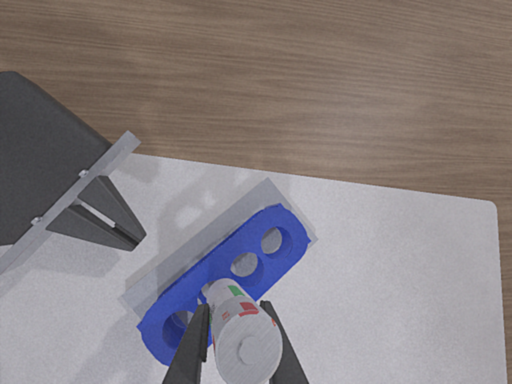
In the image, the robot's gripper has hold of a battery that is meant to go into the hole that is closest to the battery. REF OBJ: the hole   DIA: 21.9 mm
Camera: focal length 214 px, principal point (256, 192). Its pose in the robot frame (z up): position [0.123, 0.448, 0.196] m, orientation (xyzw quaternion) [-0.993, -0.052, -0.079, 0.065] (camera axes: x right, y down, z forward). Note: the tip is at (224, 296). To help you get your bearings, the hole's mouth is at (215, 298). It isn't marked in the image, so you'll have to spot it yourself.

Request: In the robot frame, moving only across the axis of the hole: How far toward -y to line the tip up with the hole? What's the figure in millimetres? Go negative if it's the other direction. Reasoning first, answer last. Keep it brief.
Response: Move to the right ≈ -5.2 mm, along [0.99, 0.11, 0.00]
Move away from the viewer ≈ 1.9 mm, along [0.11, -0.99, 0.00]
y: -5.2 × 0.11 + 1.9 × -0.99 = -2.5 mm
Answer: 2.5
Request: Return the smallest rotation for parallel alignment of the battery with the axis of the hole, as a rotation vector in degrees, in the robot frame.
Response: [7, -4, 0]
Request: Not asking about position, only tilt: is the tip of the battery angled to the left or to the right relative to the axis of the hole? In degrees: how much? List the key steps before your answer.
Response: Tip at (224, 296)
50 mm back along its center line: (238, 325)
If it were straight, that would be at (226, 343)
The difference has a component of 12.0 px to the right
At about 2.63 px/mm, that's 12.0 / 2.63 = 4.6 mm
Its back end leans asin(4.6 / 50) = 5° that way, so its tip points to the left
Answer: 5° left
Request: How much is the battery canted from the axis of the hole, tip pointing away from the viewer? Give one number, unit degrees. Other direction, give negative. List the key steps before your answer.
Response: Tip at (224, 296)
50 mm back along its center line: (238, 325)
If it were straight, that would be at (226, 343)
The difference has a component of 15.9 px toward the viewer
At about 2.79 px/mm, that's 15.9 / 2.79 = 5.7 mm
Its back end leans asin(5.7 / 50) = 7° that way, so its tip points away from the viewer
Answer: 7
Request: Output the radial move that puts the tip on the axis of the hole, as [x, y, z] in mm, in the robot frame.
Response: [-5.0, -2.5, 0.0]
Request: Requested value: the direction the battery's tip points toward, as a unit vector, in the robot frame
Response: [-0.08, -0.12, -0.99]
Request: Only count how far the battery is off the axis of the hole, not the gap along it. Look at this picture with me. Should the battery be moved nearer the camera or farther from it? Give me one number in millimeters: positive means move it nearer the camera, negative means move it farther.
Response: -1.9 mm
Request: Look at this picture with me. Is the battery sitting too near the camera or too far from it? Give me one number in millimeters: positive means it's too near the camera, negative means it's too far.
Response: +1.9 mm
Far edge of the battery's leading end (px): (224, 315)
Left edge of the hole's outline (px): (197, 300)
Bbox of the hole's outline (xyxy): [197, 280, 233, 317]
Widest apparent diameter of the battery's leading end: 38 px
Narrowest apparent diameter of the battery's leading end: 34 px
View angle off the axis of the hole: 19°
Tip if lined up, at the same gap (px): (215, 300)
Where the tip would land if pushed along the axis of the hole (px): (224, 294)
